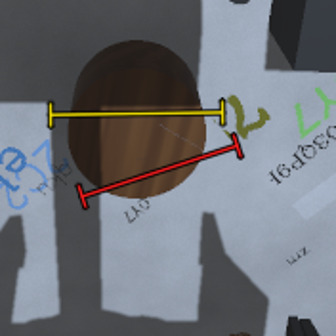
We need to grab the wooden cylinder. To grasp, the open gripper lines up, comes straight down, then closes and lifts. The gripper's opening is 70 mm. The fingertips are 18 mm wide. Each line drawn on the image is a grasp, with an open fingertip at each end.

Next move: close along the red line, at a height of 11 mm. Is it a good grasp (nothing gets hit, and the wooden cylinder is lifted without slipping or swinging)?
No
